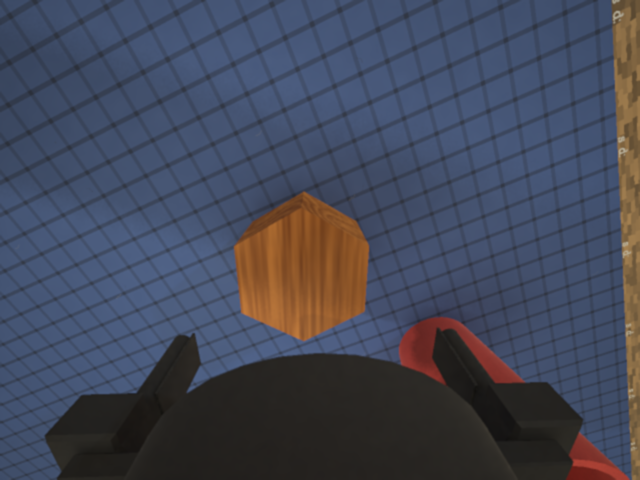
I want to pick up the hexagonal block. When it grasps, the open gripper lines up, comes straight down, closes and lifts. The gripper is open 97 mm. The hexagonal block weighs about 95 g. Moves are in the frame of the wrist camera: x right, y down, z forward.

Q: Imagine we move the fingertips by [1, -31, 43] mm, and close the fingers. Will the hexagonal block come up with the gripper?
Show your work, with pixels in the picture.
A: Open fingertips: [234, 264] and [405, 261]
Their height above the table: 25 mm
Way in: clear.
The fingers overlap it by 18 mm from their tips.
Width at the pads: 64 mm
Once gripped, the pads press on it head-on.
Weight: about 95 g
Center of mass: [303, 262], 2 mm horizontally from the middle of where it's gripped
The pads can hold that.
Answer: Yes

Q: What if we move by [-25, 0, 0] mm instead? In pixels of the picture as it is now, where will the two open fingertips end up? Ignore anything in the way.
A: [137, 348] and [374, 342]

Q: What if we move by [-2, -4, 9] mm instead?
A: [202, 331] and [421, 326]

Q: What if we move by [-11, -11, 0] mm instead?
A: [172, 322] and [408, 316]

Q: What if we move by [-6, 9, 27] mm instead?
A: [209, 345] and [400, 341]
